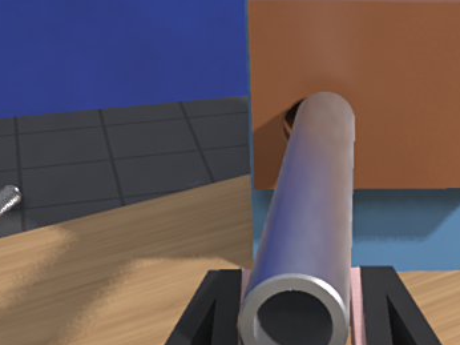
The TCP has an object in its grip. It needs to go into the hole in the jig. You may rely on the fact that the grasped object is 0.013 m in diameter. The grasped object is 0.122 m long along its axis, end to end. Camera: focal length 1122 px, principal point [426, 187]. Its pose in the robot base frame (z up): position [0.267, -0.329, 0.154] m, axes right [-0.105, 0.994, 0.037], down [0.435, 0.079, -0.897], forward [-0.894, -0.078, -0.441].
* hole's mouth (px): [312, 127]
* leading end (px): [325, 120]
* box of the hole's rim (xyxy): [283, 100, 342, 153]
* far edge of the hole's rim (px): [313, 154]
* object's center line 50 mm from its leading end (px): [316, 175]
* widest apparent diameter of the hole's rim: 59 px
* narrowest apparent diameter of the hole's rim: 54 px
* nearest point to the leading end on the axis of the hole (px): [312, 139]
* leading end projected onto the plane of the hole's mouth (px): [324, 109]

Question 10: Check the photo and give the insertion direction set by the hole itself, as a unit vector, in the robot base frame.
[-0.98, -0.20, 0.00]

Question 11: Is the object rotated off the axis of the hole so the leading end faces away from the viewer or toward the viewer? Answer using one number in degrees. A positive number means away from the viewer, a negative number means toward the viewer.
12

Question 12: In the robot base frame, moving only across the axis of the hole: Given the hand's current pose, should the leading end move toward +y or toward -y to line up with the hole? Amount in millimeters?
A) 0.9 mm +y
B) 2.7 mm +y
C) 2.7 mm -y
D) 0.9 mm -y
C

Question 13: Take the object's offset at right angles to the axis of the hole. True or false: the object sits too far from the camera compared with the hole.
False

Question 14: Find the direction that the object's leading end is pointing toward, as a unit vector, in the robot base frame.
[-0.97, -0.15, -0.20]

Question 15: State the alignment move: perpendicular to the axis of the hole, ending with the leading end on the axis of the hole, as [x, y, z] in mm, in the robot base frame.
[0.5, -2.7, -4.5]
